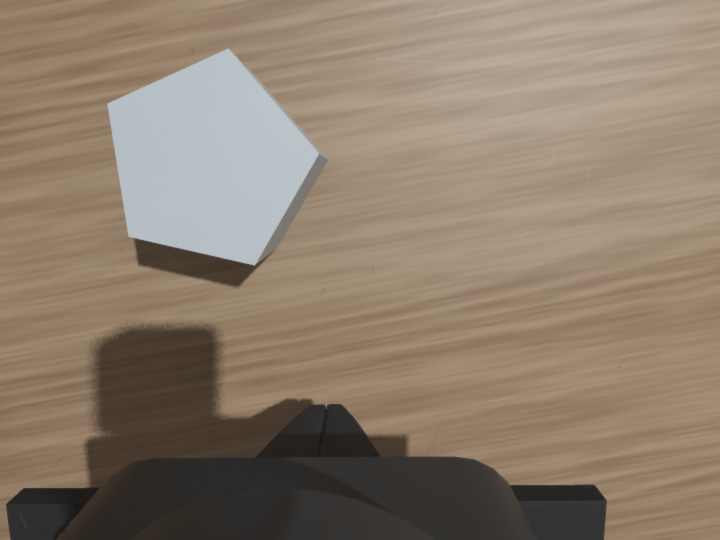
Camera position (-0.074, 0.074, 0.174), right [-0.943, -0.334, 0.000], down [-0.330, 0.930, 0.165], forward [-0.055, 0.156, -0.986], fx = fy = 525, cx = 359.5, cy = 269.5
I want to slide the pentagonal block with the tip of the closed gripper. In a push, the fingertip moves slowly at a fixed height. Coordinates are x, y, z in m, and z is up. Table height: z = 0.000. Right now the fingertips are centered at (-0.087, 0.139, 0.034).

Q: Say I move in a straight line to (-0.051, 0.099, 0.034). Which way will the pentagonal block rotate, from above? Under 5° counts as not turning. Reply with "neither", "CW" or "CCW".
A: neither
